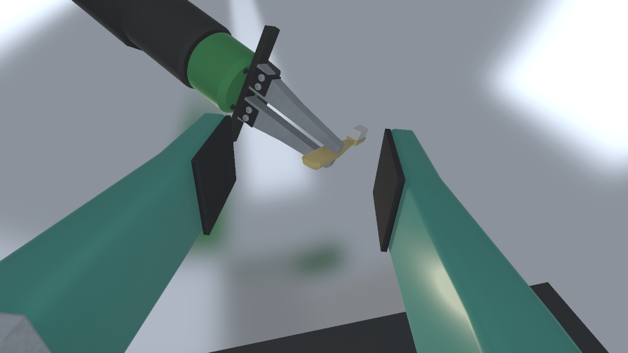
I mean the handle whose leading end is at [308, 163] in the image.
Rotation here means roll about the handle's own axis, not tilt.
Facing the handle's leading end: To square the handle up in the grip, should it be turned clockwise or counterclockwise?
Clockwise
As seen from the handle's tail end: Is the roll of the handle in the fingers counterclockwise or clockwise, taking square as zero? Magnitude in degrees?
8.2° clockwise
